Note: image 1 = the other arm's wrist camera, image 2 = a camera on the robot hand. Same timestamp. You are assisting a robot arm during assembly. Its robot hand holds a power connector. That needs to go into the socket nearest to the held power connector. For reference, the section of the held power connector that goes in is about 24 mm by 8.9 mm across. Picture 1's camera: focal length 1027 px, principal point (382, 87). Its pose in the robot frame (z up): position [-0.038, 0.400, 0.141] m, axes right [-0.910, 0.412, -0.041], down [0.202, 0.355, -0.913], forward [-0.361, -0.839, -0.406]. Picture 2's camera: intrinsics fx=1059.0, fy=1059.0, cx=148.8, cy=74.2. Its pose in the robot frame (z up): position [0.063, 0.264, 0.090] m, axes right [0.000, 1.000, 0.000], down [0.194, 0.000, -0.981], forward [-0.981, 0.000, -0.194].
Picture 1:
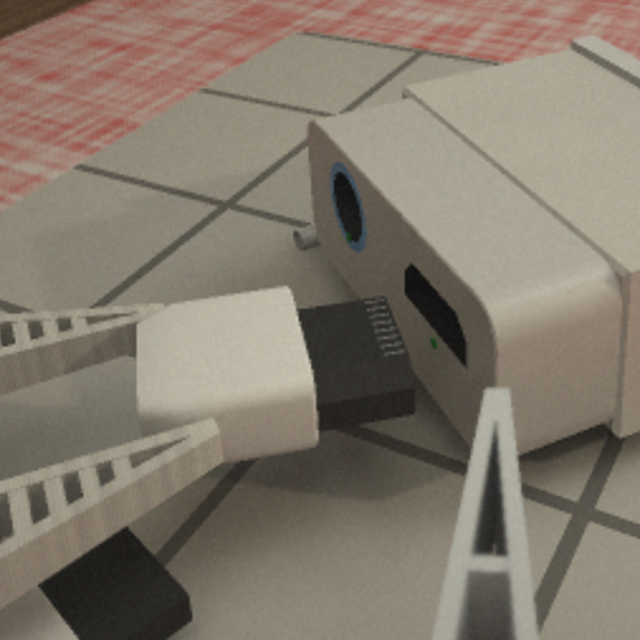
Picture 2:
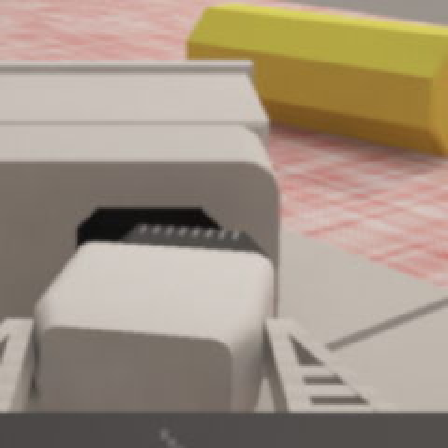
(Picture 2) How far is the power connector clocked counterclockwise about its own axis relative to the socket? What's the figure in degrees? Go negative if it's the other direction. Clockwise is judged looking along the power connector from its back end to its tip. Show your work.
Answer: Across its tip, its midline runs from (116, 249) to (268, 260)
Matched to the socket, that would run from (116, 249) to (268, 260)
So it's rolled about 0°
So: 0

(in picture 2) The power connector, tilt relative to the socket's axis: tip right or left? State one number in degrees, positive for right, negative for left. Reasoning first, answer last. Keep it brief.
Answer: Tip at (191, 254)
30 mm back along its center line: (154, 333)
If it were straight, that would be at (200, 339)
The difference has a component of 45.3 px left
At about 7.76 px/mm, that's 45.3 / 7.76 = 5.8 mm
Its back end leans asin(5.8 / 30) = 11° that way, so its tip points right
So: 11

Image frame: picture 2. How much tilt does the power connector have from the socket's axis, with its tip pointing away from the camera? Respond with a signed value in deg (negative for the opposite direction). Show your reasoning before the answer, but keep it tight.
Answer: Tip at (191, 254)
30 mm back along its center line: (154, 333)
If it were straight, that would be at (200, 339)
The difference has a component of 5.7 px toward the camera
At about 7.24 px/mm, that's 5.7 / 7.24 = 0.8 mm
Its back end leans asin(0.8 / 30) = 2° that way, so its tip points away from the camera
So: 2
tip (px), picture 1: (397, 345)
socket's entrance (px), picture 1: (433, 308)
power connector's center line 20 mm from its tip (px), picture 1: (279, 365)
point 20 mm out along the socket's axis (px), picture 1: (329, 341)
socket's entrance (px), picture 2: (149, 233)
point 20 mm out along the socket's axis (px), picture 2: (149, 280)
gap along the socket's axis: 10.2 mm
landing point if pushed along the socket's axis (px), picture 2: (188, 232)
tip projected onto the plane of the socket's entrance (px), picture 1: (451, 328)

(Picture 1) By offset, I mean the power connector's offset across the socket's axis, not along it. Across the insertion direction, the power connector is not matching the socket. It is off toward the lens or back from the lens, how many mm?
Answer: Toward the lens, 5.2 mm.

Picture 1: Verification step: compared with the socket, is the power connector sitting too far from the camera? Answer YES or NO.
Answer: NO

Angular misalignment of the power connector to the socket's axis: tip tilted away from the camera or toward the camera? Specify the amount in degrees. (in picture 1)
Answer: 8° toward

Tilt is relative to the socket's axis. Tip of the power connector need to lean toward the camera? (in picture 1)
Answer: No
